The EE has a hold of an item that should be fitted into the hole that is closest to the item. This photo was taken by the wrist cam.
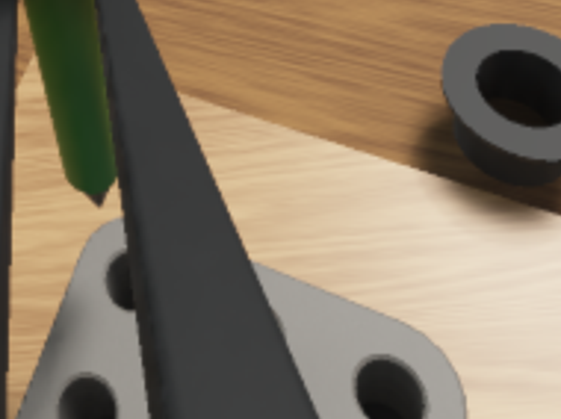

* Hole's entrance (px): [132, 279]
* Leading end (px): [99, 205]
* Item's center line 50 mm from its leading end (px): [70, 57]
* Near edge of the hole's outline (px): [142, 308]
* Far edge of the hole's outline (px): [121, 252]
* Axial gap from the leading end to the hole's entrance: 24.8 mm
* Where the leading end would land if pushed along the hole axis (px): [118, 254]
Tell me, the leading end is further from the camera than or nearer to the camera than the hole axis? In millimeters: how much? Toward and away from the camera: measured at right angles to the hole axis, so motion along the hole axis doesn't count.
Further, 5.7 mm
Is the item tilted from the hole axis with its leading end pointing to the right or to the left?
Left
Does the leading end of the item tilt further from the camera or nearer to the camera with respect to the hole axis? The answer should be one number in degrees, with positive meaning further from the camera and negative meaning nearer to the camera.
-1
